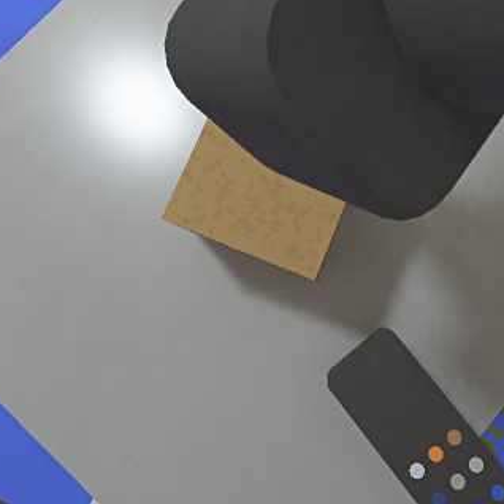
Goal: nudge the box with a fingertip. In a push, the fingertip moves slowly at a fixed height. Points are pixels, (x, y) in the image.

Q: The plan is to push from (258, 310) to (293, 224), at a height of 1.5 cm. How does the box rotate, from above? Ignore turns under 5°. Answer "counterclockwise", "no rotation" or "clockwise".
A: counterclockwise
